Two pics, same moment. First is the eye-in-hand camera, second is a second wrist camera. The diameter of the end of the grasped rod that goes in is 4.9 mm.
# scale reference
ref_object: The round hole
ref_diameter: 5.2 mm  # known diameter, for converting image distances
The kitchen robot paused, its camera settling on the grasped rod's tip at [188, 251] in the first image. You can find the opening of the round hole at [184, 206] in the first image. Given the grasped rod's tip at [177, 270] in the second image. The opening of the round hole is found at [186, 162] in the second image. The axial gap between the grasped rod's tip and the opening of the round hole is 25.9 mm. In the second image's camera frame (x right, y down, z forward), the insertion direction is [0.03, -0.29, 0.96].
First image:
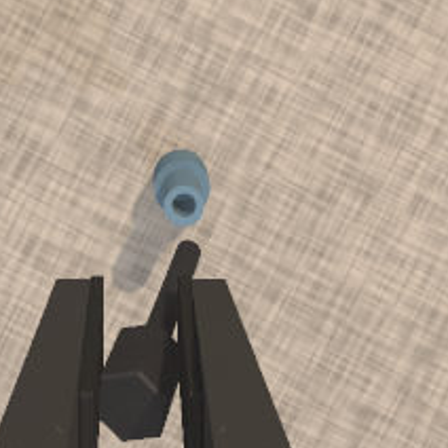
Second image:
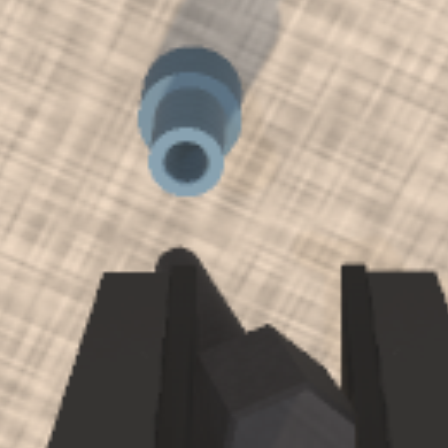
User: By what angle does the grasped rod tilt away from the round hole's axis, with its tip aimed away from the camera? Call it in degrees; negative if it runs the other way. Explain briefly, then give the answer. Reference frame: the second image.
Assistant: Tip at [177, 270]
30 mm back along its center line: [245, 382]
If it were straight, that would be at [163, 439]
The difference has a component of 55.4 px toward the camera
At about 10.05 px/mm, that's 55.4 / 10.05 = 5.5 mm
Its rear end leans asin(5.5 / 30) = 11° that way, so its tip points away from the camera
Answer: +11

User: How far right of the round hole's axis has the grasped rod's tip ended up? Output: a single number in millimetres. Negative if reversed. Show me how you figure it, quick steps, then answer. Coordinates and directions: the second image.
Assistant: Tip at [177, 270], round hole at [186, 162]
Gap along the axis ≈ 25.9 mm
Pushed straight in, it lands at [187, 161]
Its miss has a component of 0.8 px right
Scale that way ≈ 8.5 px/mm
Offset = 0.8 / 8.5 = 0.1 mm
Answer: +0.1

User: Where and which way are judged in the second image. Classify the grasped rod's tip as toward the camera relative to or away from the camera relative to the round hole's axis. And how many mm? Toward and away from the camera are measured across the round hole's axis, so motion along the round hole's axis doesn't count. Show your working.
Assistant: The second image: tip at [177, 270], round hole at [186, 162]
The first image: tip at [188, 251], round hole at [184, 206]
Let g be the gap along the axis, d the offset away from the second image's camera, and s the offset to the right in the second image
s ≈ 0.1 mm
In the second image it looks 11.0 mm out along the axis: 0.43 g + 0.9 d = 11.0
In the first image it looks 8.5 mm out along the axis: 0.32 g - 0.92 d - 0.21 s = 8.5
Solving: g = 26.0 mm, d = -0.2 mm
Answer: Toward, 0.2 mm

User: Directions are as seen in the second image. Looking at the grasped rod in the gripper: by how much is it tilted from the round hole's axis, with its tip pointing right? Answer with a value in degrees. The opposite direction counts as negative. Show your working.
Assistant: Tip at [177, 270]
30 mm back along its center line: [245, 382]
If it were straight, that would be at [163, 439]
The difference has a component of 76.5 px right
At about 11.51 px/mm, that's 76.5 / 11.51 = 6.6 mm
Its rear end leans asin(6.6 / 30) = 13° that way, so its tip points left
Answer: -13
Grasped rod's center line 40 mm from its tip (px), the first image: [139, 382]
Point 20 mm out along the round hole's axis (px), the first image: [187, 239]
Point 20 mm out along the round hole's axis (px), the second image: [179, 243]
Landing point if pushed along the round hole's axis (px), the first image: [183, 206]

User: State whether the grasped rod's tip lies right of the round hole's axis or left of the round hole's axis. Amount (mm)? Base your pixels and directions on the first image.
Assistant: Left, 0.1 mm

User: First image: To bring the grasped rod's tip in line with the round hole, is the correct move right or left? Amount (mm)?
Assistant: Right, 0.1 mm
